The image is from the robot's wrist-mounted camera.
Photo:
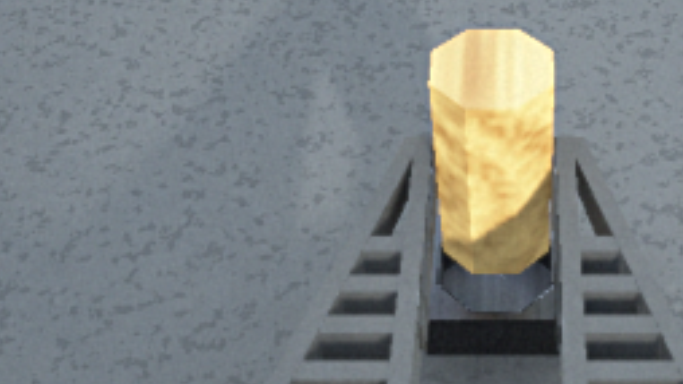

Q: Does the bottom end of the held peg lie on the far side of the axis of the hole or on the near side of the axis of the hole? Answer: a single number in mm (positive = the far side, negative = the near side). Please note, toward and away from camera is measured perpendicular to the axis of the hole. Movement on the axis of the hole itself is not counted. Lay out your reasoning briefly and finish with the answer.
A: Tip at x=496, y=233, hole at x=497, y=263
Gap along the axis ≈ 5.9 mm
Pushed straight in, it lands at x=497, y=261
Its miss has a component of 2.3 px to the far side
Scale that way ≈ 5.46 px/mm
Offset = 2.3 / 5.46 = 0.4 mm
=> 0.4
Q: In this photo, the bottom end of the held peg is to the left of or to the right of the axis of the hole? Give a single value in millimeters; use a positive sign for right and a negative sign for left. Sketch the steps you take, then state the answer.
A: Tip at x=496, y=233, hole at x=497, y=263
Gap along the axis ≈ 5.9 mm
Pushed straight in, it lands at x=497, y=261
Its miss has a component of 0.2 px right
Scale that way ≈ 7.07 px/mm
Offset = 0.2 / 7.07 = 0.0 mm
=> 0.0
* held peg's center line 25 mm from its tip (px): x=492, y=97
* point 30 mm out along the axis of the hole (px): x=492, y=105
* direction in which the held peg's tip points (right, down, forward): [0.00, 0.69, 0.72]
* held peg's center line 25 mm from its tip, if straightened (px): x=492, y=97
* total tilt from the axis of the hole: 0°
